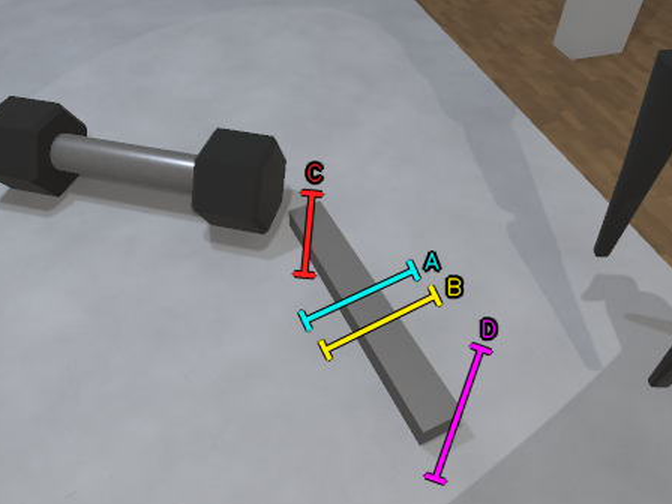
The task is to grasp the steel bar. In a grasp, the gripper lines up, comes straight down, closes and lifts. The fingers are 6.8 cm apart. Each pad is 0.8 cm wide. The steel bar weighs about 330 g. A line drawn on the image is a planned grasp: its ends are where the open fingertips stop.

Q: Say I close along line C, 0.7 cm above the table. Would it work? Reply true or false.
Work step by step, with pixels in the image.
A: Open fingertips: [304, 274] and [311, 193]
Way in: clear.
The fingers overlap it by 0.6 cm from their tips.
They meet a corner or a slope.
That's too steep for friction to hold.
Answer: false
